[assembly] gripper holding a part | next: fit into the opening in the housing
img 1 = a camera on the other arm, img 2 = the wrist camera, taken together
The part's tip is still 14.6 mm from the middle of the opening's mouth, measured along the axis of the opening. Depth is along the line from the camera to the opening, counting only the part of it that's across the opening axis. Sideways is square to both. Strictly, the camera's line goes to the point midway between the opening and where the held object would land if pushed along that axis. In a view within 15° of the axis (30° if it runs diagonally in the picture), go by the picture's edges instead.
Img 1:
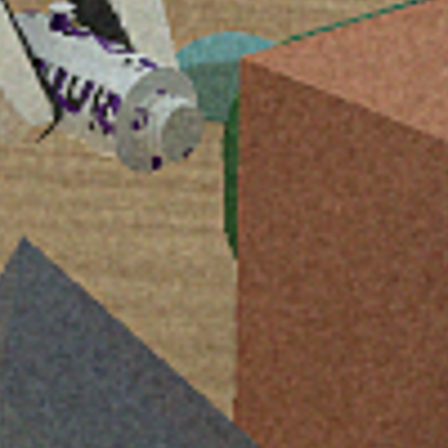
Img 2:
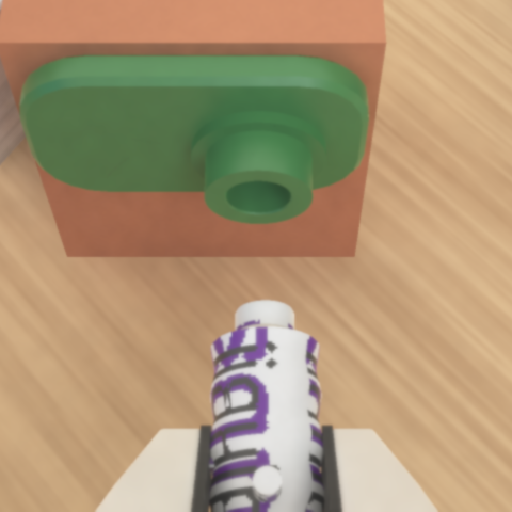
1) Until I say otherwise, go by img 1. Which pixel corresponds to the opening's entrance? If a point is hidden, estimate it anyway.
(267, 133)

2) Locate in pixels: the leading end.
(182, 132)

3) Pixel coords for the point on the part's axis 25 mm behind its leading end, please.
(59, 74)

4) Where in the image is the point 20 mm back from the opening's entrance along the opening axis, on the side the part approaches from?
(160, 85)

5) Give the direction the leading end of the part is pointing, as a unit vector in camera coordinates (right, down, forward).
[0.69, 0.20, -0.70]

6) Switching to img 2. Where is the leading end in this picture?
(264, 312)

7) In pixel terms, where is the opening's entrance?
(258, 198)

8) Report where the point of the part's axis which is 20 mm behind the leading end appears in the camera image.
(266, 465)

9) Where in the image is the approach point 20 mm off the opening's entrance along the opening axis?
(257, 337)

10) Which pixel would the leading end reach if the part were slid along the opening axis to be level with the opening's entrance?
(264, 214)

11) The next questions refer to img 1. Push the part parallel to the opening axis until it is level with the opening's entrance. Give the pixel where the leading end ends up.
(261, 168)

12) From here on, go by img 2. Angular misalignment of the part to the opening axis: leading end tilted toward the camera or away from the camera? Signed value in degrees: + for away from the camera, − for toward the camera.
1

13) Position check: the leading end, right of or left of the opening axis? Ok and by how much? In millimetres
Right, 0.9 mm

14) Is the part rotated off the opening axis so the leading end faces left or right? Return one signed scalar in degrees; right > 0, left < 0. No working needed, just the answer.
-1

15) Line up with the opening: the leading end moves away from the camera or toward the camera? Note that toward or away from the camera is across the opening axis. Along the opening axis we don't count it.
Toward

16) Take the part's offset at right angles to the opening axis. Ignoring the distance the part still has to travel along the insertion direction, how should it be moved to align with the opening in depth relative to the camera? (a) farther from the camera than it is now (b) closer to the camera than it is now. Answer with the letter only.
b

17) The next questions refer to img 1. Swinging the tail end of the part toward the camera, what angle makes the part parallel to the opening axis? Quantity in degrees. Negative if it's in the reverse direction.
-1

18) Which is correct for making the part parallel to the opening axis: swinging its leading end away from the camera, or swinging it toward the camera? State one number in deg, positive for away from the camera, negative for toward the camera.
-1
